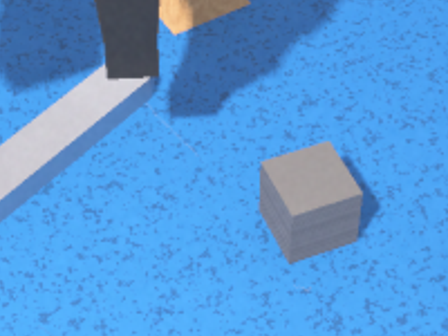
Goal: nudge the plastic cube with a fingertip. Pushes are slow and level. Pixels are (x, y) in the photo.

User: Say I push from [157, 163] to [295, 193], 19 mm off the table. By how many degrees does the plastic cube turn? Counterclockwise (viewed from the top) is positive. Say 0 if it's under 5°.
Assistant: -16
